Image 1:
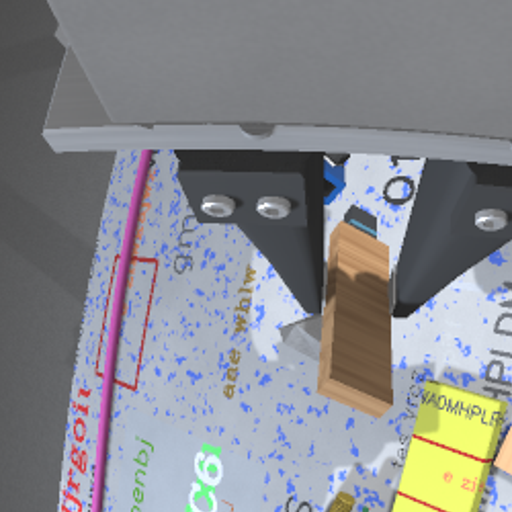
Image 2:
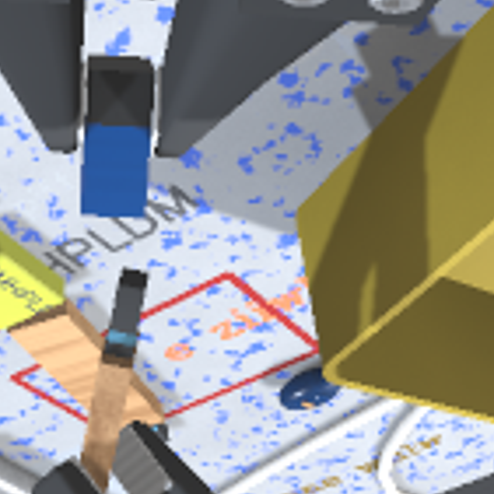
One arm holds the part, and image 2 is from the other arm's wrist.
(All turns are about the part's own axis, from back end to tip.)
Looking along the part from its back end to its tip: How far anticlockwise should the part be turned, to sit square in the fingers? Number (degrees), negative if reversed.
29
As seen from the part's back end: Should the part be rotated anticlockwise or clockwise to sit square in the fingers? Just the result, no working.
Anticlockwise
